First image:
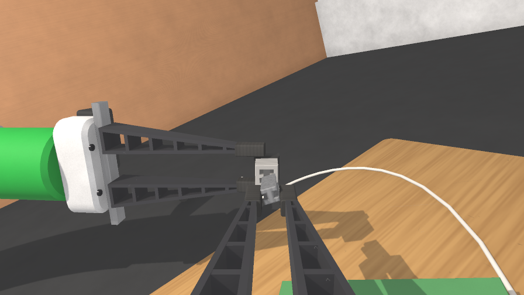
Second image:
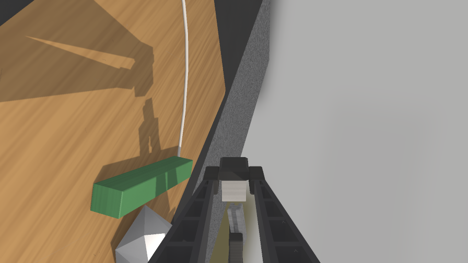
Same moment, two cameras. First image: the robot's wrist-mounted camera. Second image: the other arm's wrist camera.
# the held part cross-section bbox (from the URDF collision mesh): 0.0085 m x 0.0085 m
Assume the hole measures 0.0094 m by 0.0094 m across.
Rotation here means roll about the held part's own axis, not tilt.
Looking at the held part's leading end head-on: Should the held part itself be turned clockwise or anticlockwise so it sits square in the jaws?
anticlockwise
